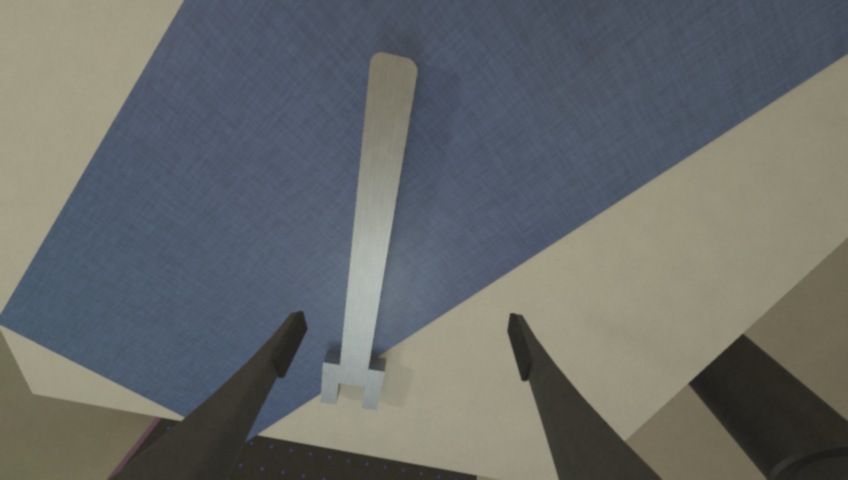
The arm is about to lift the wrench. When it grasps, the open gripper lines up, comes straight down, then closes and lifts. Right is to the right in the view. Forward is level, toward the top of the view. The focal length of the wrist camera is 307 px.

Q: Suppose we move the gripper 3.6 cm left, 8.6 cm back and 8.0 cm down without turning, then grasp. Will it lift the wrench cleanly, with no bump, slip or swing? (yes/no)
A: no

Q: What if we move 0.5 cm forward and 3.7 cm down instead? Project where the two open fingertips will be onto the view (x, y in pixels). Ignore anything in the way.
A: (330, 260) and (493, 261)

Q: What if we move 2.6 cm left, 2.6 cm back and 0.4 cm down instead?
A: (264, 355) and (441, 357)
